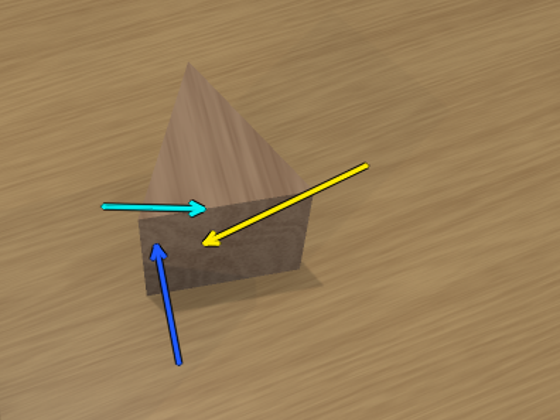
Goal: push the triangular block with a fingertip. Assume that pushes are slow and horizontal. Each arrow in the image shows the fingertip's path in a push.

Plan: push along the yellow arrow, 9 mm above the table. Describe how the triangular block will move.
It slides, and turns clockwise by about 55° (seen from above).

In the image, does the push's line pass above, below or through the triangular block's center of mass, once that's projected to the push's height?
Below it

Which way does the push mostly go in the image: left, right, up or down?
left

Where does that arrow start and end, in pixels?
From (366, 165) to (205, 243)
